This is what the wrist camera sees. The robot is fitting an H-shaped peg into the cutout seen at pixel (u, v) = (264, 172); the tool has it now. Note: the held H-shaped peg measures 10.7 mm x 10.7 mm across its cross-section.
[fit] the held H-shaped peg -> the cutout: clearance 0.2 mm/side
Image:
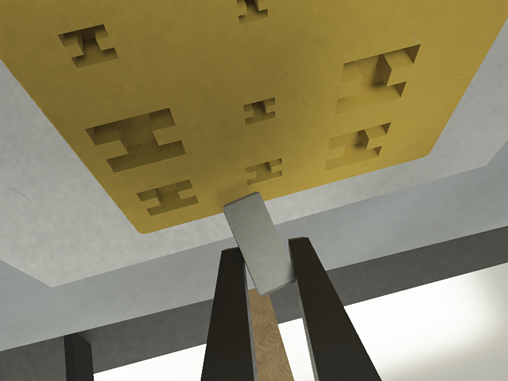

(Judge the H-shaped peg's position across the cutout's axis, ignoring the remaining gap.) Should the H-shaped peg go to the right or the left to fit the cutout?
It should go to the right.
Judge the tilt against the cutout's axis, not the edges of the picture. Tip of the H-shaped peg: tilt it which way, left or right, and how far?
6° to the right
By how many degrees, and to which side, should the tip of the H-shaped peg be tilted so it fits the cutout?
6° to the right
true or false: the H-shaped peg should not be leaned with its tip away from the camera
false
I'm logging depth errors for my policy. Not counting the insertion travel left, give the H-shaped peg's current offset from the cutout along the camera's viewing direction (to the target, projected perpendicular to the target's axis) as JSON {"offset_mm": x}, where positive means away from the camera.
{"offset_mm": -9}
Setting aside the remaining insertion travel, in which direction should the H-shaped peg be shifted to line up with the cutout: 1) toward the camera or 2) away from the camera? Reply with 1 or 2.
2
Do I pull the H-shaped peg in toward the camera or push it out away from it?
Push it out away from the camera, 9 mm.
